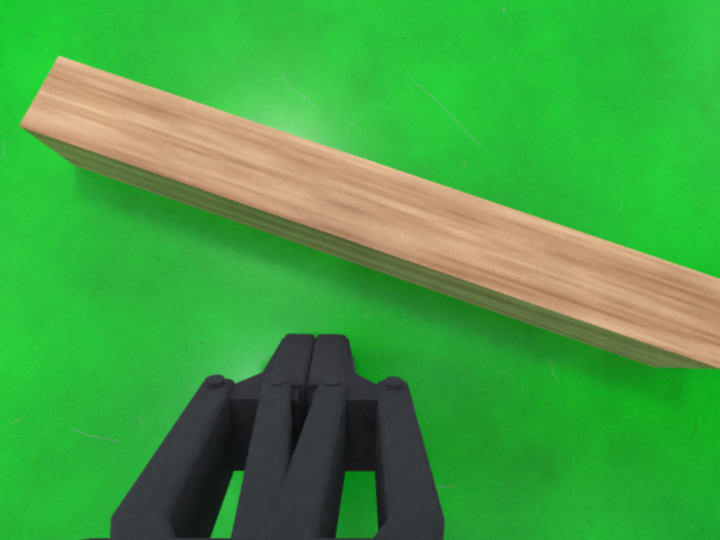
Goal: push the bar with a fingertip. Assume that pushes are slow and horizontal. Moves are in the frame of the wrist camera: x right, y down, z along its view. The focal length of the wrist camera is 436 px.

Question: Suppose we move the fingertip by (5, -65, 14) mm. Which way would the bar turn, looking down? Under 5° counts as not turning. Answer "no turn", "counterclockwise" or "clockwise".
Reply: clockwise

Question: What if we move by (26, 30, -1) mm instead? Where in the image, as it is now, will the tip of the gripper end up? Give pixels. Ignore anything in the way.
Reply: (397, 458)

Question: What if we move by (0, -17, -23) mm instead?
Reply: (307, 322)

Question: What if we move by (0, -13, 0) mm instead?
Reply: (315, 325)
